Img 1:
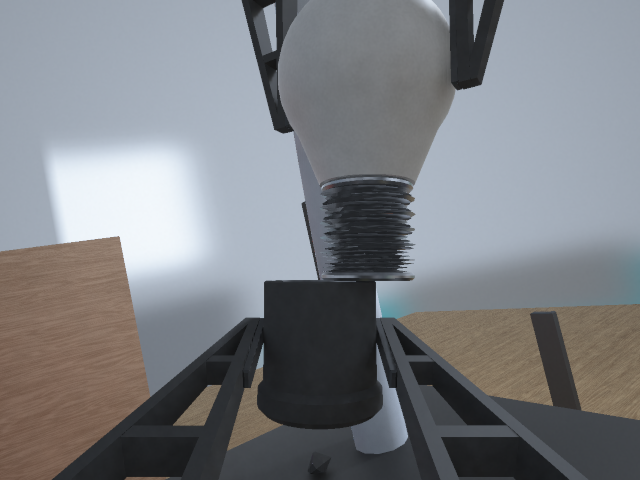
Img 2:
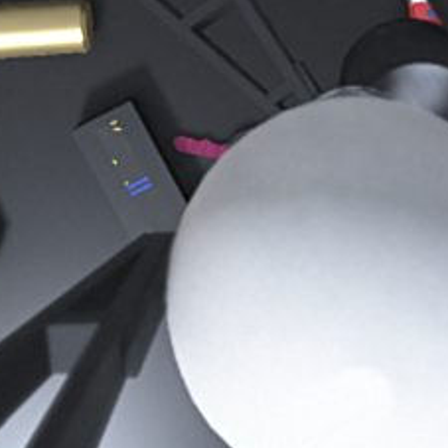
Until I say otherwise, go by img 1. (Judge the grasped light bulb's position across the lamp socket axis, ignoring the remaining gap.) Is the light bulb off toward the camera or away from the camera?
toward the camera
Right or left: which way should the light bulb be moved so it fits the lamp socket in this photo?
left
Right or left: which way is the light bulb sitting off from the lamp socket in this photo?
right
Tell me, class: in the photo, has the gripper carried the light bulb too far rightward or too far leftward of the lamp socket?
It has carried it too far rightward.
